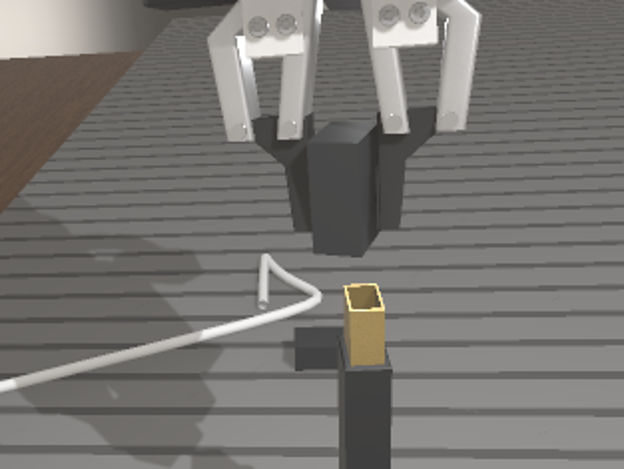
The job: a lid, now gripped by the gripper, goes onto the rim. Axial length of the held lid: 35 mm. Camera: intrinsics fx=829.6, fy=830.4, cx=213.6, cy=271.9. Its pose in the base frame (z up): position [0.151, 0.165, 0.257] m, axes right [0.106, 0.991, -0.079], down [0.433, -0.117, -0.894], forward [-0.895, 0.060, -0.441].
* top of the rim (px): [363, 297]
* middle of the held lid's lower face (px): [348, 242]
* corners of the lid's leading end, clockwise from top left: [335, 227], [381, 230], [362, 258], [313, 254]
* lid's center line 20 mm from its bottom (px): [345, 180]
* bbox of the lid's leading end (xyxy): [313, 227, 381, 258]
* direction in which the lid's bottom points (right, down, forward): [0.10, 0.91, 0.40]
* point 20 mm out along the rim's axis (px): [363, 240]
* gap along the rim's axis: 20.1 mm
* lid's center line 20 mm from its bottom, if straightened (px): [347, 181]
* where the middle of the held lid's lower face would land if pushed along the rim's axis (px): [348, 299]
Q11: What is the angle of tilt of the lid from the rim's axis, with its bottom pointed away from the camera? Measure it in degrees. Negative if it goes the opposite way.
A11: -2.1
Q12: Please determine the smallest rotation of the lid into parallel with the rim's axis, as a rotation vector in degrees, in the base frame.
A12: [-1, 2, 0]
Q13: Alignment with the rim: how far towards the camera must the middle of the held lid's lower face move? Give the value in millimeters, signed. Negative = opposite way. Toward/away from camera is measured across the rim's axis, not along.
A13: -1.6
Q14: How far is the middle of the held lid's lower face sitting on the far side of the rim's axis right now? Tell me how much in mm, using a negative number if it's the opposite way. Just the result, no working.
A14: -1.6
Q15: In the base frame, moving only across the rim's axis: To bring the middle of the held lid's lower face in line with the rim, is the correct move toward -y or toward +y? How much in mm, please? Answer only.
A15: +y, 5.0 mm
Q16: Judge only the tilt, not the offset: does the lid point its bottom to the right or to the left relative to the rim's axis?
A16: right
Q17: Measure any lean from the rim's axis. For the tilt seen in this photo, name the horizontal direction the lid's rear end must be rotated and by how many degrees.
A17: Right, 1.8°
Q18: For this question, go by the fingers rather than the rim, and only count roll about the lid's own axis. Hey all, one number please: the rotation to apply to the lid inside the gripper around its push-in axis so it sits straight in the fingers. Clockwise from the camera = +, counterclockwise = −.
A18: -11.9°
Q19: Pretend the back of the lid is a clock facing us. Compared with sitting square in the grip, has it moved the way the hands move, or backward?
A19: It has moved the way the hands move, 11.9°.
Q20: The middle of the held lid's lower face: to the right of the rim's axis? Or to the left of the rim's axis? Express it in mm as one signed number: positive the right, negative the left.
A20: -4.8
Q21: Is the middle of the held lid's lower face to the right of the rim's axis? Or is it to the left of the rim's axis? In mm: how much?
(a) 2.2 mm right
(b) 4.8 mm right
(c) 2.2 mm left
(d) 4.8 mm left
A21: d
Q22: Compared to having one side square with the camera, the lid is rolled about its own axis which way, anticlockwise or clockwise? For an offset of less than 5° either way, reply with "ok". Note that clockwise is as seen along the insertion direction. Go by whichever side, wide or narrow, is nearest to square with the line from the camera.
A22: clockwise
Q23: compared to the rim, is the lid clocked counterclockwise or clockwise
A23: clockwise
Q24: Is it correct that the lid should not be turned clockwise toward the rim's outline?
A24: Yes
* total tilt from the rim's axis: 2.8°
